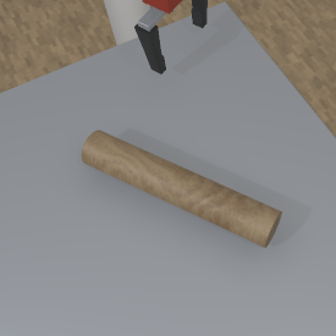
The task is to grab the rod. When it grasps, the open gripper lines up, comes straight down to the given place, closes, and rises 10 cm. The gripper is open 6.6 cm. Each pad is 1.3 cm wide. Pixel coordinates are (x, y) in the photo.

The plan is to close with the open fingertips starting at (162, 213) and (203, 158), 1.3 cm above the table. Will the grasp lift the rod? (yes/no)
yes
